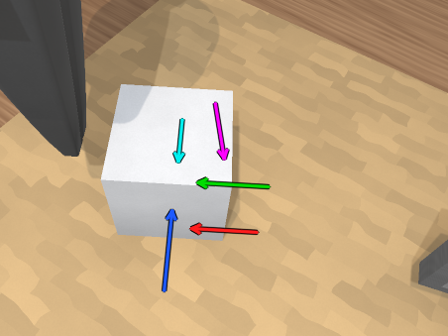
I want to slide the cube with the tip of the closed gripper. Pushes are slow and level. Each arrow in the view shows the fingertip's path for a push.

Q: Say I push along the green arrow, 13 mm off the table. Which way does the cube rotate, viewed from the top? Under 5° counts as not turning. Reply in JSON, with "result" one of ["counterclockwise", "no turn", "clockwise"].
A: {"result": "no turn"}

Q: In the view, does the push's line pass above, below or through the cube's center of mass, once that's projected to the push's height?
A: Through it

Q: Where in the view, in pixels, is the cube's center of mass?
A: (173, 165)

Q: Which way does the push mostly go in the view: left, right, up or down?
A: left

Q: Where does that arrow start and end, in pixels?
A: From (268, 186) to (198, 182)
